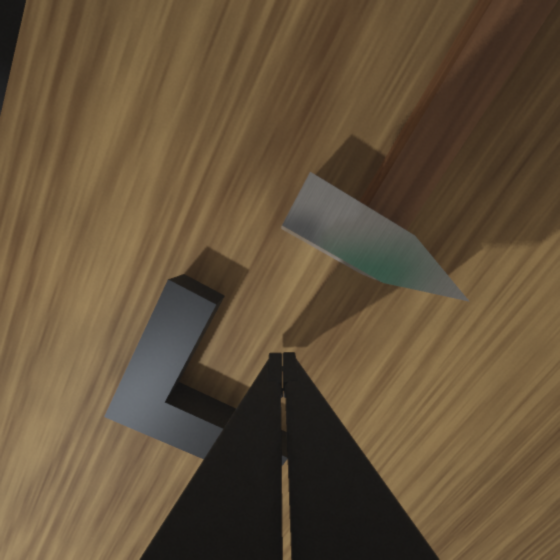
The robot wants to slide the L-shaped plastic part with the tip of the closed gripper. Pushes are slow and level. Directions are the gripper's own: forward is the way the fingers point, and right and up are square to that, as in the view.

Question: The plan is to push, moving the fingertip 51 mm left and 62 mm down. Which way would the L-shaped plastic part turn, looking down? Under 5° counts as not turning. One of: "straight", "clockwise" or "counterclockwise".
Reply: clockwise

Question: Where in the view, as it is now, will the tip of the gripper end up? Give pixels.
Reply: (202, 450)
